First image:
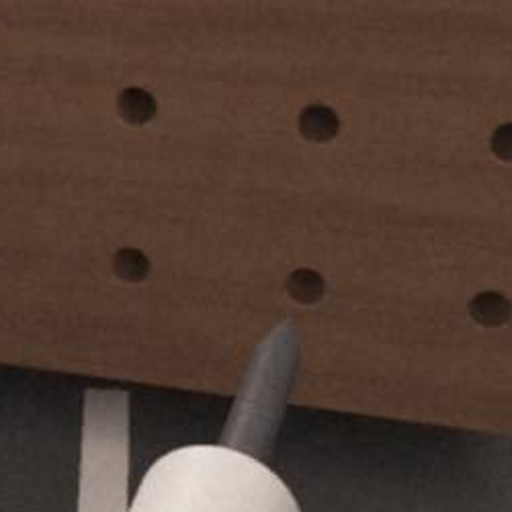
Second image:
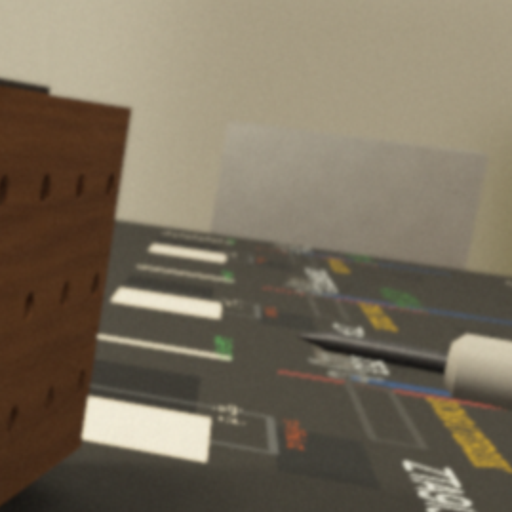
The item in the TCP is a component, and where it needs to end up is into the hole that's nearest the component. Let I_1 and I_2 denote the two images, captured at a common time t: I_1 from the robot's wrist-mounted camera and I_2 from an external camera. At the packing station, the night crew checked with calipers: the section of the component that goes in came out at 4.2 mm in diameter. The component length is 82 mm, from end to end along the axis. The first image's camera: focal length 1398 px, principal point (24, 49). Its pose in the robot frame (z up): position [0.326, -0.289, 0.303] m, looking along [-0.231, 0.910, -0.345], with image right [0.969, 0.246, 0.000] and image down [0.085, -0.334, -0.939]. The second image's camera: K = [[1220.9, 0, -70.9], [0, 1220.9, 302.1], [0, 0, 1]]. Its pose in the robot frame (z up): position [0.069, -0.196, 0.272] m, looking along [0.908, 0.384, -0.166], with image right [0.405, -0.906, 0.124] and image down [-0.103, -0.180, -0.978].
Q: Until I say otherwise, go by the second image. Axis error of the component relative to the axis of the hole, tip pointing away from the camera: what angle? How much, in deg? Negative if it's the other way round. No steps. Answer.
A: 6
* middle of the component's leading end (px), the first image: (290, 321)
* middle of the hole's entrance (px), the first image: (317, 125)
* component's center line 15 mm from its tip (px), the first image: (259, 406)
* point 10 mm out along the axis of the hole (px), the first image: (313, 157)
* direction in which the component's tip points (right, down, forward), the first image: [0.34, -0.32, 0.88]
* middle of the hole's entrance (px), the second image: (65, 294)
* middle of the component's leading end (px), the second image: (298, 335)
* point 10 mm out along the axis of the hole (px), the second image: (109, 303)
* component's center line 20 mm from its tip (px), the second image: (402, 355)
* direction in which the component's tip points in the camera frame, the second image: [-0.86, -0.18, 0.48]
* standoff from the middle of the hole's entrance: 49.6 mm
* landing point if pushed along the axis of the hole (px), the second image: (65, 292)
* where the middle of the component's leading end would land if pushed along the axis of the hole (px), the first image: (318, 121)

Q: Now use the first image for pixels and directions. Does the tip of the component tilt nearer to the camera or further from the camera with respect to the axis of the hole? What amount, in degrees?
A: 0 degrees
